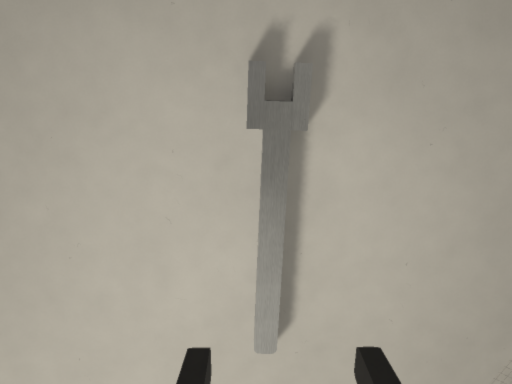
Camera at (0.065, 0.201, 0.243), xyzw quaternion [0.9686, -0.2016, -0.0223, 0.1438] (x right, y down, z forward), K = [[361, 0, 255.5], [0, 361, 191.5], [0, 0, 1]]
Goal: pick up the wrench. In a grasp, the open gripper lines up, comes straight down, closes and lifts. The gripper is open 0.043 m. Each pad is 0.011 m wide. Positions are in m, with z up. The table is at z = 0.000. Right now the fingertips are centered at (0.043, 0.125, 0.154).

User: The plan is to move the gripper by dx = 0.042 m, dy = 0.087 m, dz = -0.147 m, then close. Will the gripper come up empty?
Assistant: Yes
